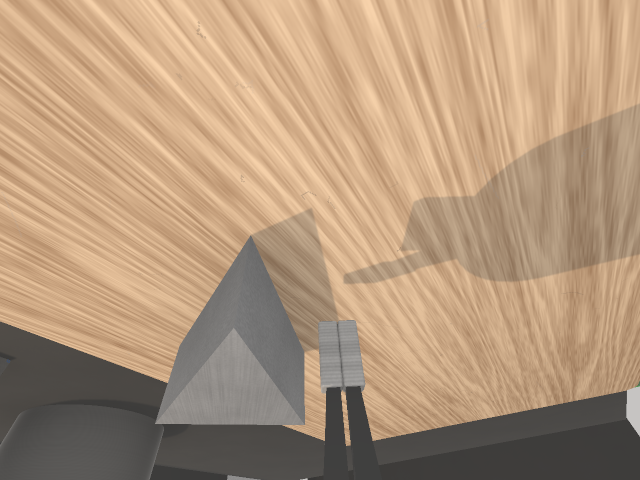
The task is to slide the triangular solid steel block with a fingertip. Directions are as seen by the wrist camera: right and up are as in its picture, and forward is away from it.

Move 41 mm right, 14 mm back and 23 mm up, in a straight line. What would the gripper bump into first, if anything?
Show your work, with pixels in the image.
Path of the gripper's tip: (336, 324) to (449, 275)
Height above the table: 20 mm to 17 mm
Nothing is in the way.
Answer: Nothing

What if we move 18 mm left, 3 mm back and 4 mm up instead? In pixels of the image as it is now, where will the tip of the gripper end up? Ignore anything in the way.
(293, 316)

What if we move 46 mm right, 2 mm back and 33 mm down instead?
(448, 405)

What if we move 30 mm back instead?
(342, 351)

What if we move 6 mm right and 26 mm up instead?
(350, 262)

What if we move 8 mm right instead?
(356, 324)

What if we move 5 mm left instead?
(324, 324)

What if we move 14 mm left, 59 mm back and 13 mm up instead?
(287, 343)
